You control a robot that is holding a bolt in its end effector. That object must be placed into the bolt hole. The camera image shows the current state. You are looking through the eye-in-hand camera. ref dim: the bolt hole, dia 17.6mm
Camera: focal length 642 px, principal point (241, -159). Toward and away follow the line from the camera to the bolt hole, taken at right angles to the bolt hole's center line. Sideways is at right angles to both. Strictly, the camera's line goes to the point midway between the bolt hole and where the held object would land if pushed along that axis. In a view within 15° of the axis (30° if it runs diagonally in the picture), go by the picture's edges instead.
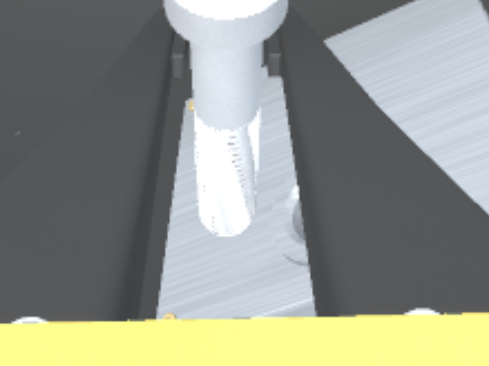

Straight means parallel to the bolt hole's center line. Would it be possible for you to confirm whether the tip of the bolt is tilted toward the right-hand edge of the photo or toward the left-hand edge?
It is tilted toward the left-hand edge.
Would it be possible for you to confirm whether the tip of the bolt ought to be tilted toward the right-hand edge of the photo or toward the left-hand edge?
It ought to be tilted toward the right-hand edge.
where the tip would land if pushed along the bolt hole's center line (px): (262, 247)
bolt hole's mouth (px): (315, 206)
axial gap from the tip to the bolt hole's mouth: 20 mm
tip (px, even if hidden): (227, 208)
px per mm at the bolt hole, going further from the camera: 2.8
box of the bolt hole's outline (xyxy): [289, 178, 342, 237]
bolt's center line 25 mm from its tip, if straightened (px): (177, 152)
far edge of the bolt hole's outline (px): (299, 189)
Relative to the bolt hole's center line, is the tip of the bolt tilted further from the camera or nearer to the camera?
further
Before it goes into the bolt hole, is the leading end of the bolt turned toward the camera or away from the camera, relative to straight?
away
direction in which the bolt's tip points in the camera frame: [-0.01, 0.82, 0.57]
